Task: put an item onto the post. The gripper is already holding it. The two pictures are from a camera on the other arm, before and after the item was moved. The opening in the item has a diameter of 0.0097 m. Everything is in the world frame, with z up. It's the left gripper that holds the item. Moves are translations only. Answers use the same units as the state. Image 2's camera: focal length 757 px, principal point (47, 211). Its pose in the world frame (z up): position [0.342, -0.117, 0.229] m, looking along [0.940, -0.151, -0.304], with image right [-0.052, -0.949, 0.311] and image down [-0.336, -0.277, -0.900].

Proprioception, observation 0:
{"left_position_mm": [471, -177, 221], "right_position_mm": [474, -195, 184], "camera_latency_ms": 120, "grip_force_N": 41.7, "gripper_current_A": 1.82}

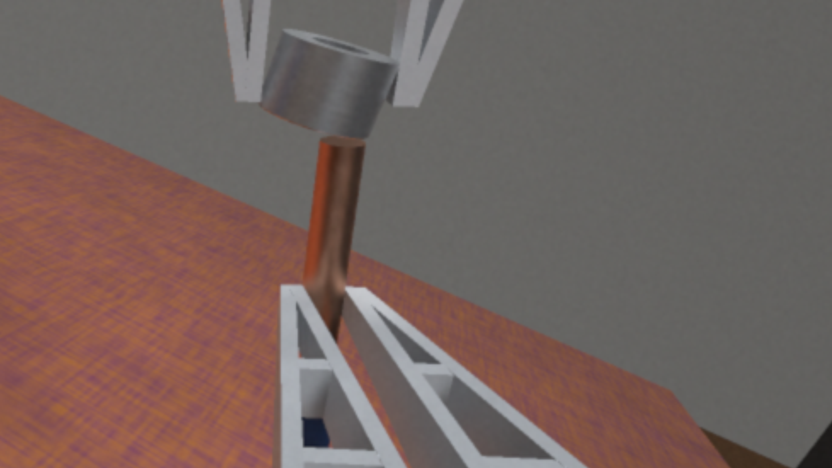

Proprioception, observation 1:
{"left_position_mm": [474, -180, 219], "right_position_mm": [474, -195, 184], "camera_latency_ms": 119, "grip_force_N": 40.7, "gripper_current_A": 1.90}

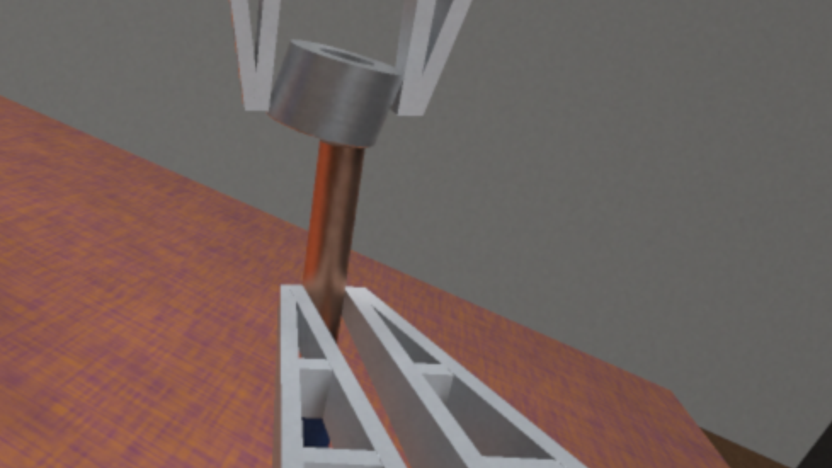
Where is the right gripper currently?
[474, -195, 184]
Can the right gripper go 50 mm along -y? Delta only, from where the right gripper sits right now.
[0, -50, 0]
